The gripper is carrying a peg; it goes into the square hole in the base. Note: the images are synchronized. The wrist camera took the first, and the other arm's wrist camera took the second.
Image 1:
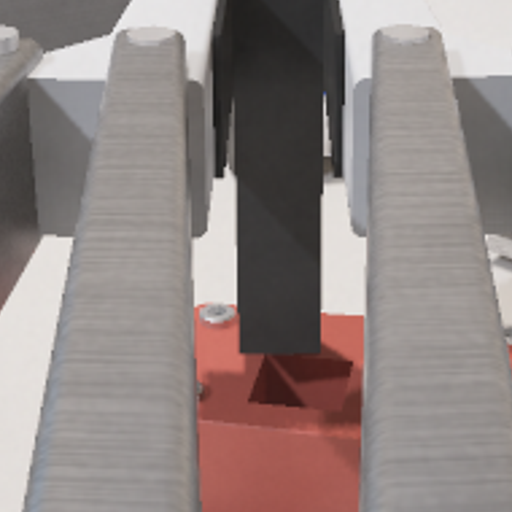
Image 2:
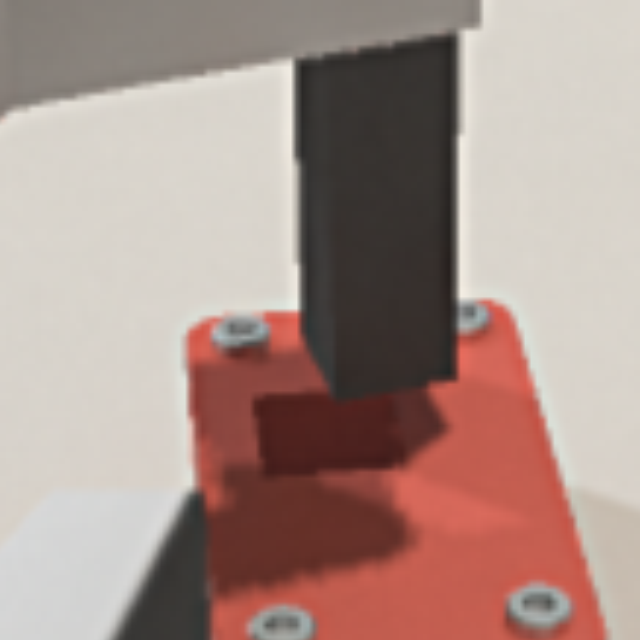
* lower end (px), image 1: (279, 334)
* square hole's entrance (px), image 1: (301, 381)
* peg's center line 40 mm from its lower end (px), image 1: (278, 79)
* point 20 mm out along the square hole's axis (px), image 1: (302, 261)
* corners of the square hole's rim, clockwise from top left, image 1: (265, 353), (353, 360), (341, 411), (247, 402)
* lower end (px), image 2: (377, 360)
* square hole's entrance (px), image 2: (328, 430)
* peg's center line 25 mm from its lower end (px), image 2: (375, 122)
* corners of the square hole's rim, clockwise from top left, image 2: (251, 395), (391, 385), (408, 466), (262, 478)
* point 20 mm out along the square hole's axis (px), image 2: (323, 244)
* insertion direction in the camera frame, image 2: [-0.01, 0.81, 0.58]
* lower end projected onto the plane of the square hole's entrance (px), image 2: (378, 401)
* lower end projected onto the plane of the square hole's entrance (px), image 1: (279, 359)

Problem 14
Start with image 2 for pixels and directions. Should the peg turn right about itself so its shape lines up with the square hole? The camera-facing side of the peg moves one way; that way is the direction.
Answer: no

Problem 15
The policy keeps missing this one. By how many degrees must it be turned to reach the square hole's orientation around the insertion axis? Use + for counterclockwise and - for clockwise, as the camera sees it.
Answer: -11°

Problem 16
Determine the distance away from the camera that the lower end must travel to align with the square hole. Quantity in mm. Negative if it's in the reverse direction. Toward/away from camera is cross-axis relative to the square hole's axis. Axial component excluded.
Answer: -4.7

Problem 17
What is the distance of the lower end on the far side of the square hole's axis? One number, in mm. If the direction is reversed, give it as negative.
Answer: 4.7

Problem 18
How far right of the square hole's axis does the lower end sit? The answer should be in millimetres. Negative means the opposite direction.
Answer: 4.7

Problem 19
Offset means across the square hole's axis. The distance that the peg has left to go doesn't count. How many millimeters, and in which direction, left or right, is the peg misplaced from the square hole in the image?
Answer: 4.7 mm, right
